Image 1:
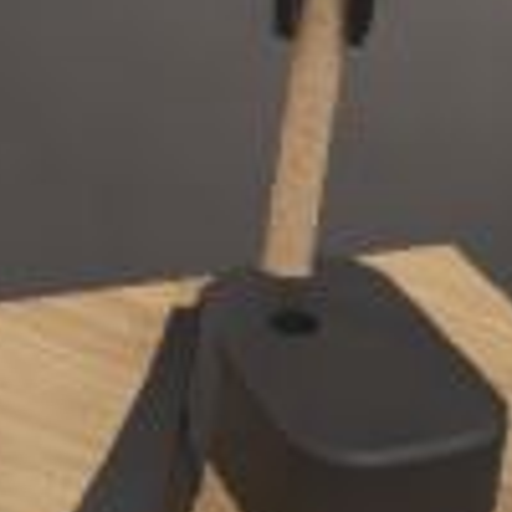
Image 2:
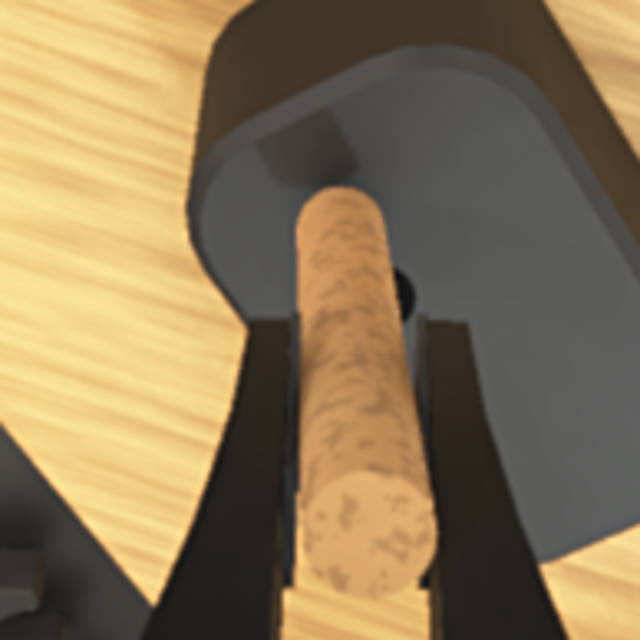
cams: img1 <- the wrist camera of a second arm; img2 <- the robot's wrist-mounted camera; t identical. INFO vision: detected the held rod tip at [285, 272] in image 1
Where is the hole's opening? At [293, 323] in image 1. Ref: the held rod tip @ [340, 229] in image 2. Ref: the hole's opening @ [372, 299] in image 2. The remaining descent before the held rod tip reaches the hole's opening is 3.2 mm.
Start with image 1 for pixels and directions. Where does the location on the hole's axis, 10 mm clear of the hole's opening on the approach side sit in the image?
[298, 262]
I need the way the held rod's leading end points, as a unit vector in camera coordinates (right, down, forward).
[-0.15, 0.99, 0.07]
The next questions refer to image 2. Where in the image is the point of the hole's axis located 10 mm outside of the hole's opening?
[372, 371]
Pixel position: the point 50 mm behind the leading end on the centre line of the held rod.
[361, 455]
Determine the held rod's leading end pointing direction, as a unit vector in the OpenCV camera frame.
[-0.03, -0.18, 0.98]
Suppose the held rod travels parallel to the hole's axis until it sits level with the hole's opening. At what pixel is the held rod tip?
[341, 207]
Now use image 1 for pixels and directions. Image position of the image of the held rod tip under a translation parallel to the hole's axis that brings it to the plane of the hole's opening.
[284, 291]
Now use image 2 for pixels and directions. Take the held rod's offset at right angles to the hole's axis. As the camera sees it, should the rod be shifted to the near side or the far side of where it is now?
the far side
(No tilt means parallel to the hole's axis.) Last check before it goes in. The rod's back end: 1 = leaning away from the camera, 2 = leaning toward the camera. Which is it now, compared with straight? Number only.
2
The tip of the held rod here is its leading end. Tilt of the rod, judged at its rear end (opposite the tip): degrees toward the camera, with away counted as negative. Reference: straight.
18°
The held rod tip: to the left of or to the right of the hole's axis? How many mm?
left, 3 mm
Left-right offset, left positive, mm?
3 mm
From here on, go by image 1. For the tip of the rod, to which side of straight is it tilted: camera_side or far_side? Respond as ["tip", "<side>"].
["tip", "camera_side"]
